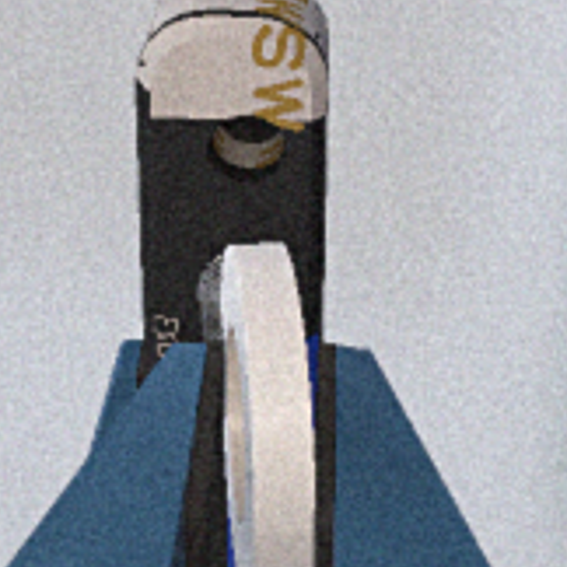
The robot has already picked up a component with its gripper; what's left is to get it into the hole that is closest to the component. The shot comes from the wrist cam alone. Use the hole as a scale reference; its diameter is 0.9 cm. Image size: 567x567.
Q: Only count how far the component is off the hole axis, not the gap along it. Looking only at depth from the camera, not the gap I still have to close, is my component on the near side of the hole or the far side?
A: It's on the far side.

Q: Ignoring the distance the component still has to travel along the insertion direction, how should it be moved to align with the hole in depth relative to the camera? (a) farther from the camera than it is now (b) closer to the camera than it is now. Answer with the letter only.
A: b

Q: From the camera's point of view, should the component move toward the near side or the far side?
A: Toward the near side.

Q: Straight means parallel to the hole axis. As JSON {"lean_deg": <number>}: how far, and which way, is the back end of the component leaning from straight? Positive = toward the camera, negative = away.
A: {"lean_deg": 6}

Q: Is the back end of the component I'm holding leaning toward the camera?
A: Yes.

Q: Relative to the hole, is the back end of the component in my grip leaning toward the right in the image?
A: Yes

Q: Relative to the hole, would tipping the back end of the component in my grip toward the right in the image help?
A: No

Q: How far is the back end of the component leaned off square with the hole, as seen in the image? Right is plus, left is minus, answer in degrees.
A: 9°
